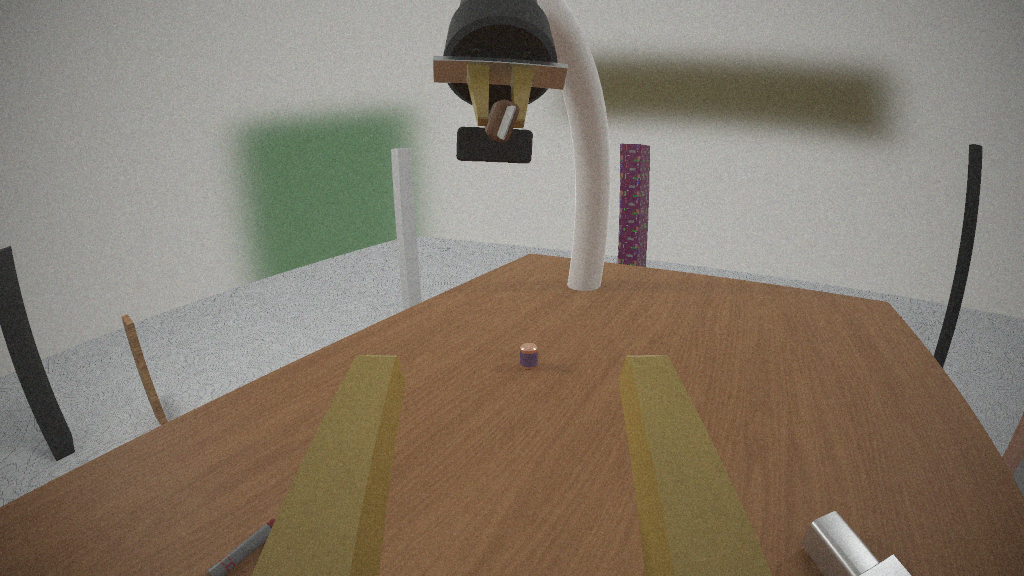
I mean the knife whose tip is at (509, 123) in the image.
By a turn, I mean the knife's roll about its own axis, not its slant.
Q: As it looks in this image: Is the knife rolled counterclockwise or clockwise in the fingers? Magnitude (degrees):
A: clockwise, 16.4°

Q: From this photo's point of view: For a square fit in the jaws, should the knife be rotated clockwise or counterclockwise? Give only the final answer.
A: counterclockwise

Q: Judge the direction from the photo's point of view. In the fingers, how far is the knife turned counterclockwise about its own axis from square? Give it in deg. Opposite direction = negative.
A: -16.4

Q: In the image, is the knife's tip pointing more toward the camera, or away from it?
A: toward
